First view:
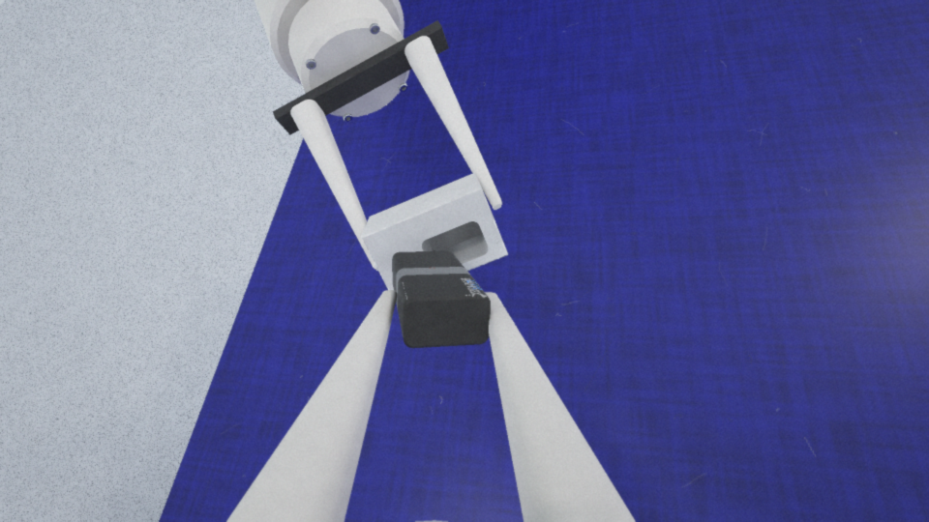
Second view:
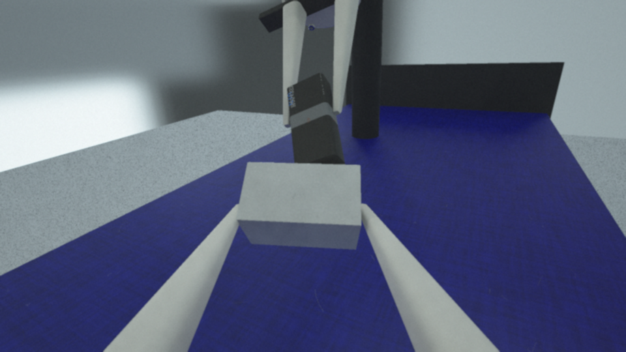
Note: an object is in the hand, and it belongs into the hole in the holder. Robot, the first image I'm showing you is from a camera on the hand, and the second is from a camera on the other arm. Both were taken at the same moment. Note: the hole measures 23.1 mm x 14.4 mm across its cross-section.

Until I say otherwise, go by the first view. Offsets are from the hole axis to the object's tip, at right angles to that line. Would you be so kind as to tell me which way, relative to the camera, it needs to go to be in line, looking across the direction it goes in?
Toward the camera

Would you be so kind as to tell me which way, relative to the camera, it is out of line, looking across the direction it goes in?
Away from the camera

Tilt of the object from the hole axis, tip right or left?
Left

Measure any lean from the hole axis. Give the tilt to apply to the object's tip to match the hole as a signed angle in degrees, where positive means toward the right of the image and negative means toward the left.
+8°

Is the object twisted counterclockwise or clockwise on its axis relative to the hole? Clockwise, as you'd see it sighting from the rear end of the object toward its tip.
Clockwise

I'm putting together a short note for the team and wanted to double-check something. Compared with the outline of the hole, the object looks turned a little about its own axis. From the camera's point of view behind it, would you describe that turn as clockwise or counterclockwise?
Clockwise

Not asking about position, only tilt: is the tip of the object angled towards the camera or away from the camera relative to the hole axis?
Away

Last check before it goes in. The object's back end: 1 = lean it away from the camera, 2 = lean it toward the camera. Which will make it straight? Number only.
1

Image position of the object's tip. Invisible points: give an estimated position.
(423, 269)

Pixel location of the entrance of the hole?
(455, 247)

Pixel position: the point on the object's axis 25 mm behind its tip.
(432, 290)

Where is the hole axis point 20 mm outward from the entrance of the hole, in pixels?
(458, 267)

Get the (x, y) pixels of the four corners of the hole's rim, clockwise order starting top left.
(419, 242), (476, 218), (490, 252), (434, 274)

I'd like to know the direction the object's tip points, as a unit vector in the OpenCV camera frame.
[-0.17, -0.23, 0.96]

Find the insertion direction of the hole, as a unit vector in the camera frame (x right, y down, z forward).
[-0.04, -0.36, 0.93]

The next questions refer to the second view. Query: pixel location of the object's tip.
(320, 168)

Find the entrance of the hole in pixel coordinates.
(291, 182)

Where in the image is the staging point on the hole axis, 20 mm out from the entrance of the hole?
(295, 148)

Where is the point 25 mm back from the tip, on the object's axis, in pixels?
(314, 126)

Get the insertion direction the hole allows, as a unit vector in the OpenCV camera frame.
[-0.08, 0.85, -0.52]

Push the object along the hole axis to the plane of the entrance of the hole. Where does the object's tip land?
(319, 183)

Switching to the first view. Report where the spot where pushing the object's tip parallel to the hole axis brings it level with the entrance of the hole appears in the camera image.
(423, 260)

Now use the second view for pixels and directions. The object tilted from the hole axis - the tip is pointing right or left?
Right

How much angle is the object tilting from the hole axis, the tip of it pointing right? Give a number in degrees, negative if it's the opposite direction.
10

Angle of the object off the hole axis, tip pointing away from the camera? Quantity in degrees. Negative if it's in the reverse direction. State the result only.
3

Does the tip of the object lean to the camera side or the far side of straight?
It leans to the far side, by 3°.

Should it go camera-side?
No.
